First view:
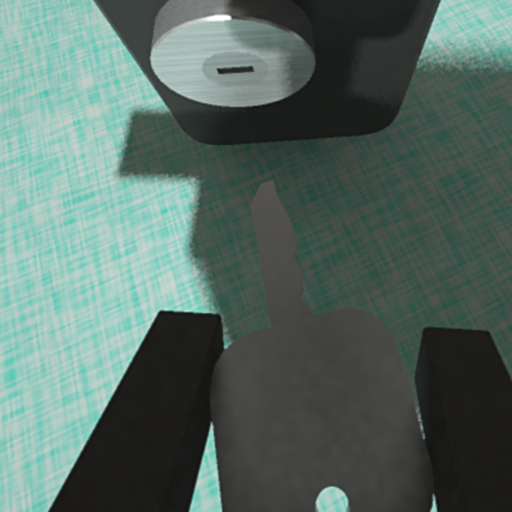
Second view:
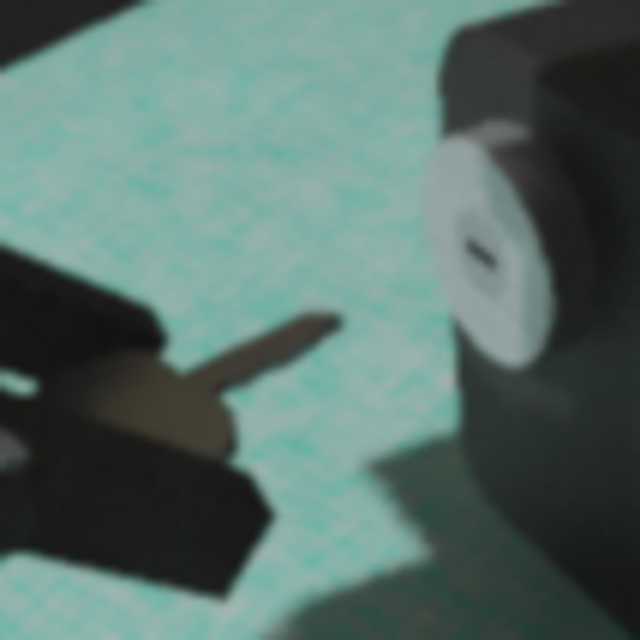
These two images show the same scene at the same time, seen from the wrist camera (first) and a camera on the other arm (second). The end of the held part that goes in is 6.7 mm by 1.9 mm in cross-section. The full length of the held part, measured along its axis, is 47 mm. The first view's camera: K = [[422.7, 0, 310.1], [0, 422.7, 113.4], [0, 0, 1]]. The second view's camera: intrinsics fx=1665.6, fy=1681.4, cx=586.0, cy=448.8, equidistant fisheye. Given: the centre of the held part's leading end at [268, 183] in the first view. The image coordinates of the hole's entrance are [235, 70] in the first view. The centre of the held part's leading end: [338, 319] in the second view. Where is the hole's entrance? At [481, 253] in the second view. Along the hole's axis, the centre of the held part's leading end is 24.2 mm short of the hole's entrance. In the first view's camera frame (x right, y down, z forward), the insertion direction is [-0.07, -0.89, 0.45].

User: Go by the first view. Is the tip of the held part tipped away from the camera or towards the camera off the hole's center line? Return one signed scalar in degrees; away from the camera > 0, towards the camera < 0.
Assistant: 2

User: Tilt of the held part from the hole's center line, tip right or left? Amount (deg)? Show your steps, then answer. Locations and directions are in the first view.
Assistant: Tip at [268, 183]
30 mm back along its center line: [310, 394]
If it were straight, that would be at [273, 401]
The difference has a component of 36.3 px right
At about 7.51 px/mm, that's 36.3 / 7.51 = 4.8 mm
Its back end leans asin(4.8 / 30) = 9° that way, so its tip points left
Answer: Left, 9 degrees

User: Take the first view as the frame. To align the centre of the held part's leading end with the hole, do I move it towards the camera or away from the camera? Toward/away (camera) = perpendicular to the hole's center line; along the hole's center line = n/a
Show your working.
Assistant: The first view: tip at [268, 183], hole at [235, 70]
The second view: tip at [338, 319], hole at [481, 253]
Let g be the gap along the axis, d the offset away from the first view's camera, and s the offset to the right in the first view
s ≈ 5.6 mm
In the first view it looks 18.5 mm out along the axis: 0.84 g + 0.54 d - 0.02 s = 18.5
In the second view it looks 1.4 mm across the axis (down is positive): 0.74 d + 0.68 s = 1.4
Solving: g = 24.2 mm, d = -3.3 mm
Answer: Away
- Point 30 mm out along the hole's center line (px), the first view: [234, 224]
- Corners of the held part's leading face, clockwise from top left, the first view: [261, 183], [273, 180], [274, 184], [262, 187]
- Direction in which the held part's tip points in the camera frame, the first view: [-0.23, -0.86, 0.45]
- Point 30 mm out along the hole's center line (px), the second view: [276, 330]
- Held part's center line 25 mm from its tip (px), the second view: [168, 406]
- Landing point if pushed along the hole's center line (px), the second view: [505, 256]
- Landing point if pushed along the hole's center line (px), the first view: [264, 61]

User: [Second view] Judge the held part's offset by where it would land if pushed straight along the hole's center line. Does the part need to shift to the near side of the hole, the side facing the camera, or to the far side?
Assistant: far

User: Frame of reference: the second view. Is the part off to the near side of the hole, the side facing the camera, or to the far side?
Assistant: near

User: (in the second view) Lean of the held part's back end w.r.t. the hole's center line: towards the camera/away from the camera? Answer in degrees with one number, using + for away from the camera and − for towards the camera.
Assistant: -8

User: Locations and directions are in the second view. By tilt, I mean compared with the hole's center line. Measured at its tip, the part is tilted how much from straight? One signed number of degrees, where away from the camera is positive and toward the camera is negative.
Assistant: +8°
